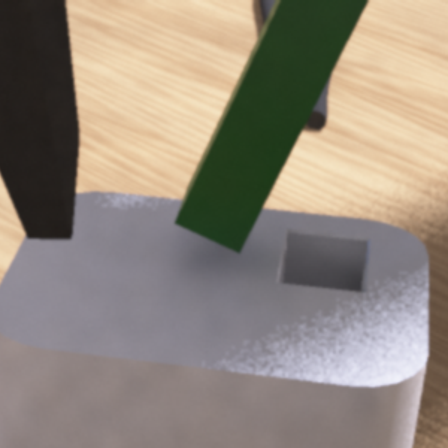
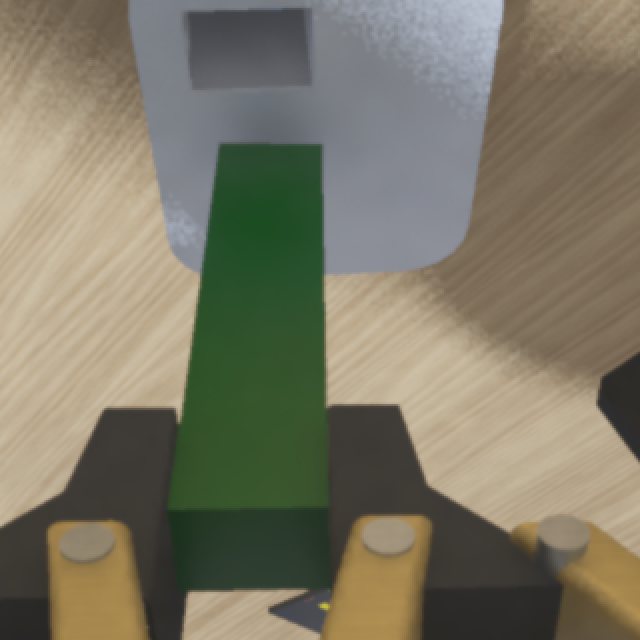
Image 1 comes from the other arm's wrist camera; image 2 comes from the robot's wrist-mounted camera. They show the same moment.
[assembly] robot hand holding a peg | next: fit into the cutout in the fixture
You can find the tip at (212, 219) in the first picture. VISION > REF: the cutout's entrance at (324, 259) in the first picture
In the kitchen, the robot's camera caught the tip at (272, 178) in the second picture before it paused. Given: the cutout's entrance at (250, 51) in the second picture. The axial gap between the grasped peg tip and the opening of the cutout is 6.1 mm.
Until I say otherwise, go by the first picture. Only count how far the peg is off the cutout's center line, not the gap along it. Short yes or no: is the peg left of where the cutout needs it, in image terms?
Yes
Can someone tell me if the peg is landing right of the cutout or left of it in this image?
It's landing left of it.
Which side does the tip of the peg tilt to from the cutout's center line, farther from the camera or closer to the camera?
Closer
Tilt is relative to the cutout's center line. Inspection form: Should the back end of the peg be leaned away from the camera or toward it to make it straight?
The back end should be leaned 3° toward the camera.
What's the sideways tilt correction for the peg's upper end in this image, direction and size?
Left, 21°
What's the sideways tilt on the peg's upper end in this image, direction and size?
Right, 21°
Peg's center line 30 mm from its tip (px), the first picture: (296, 49)
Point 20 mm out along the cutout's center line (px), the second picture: (259, 157)
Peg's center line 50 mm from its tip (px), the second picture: (262, 365)
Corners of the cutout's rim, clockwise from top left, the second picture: (182, 13), (311, 9), (312, 87), (192, 91)
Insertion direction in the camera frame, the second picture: [-0.12, -0.88, 0.46]
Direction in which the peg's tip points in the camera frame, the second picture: [-0.06, -0.66, 0.75]
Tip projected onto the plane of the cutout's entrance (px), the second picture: (270, 149)
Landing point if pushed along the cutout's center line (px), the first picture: (210, 253)
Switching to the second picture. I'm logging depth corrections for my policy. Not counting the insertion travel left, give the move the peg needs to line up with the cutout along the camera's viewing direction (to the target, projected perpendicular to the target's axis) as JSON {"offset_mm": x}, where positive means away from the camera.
{"offset_mm": -18.2}
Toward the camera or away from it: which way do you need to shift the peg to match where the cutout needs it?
Toward
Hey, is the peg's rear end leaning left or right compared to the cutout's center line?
Left
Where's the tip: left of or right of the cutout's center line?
Right
